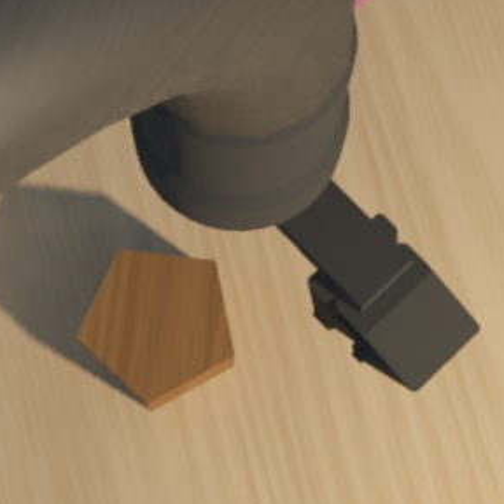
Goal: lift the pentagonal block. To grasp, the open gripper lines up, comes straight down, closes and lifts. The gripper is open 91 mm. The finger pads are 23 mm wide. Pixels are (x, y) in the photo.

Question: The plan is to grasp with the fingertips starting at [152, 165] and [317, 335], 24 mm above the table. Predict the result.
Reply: It slips out as the fingers close.
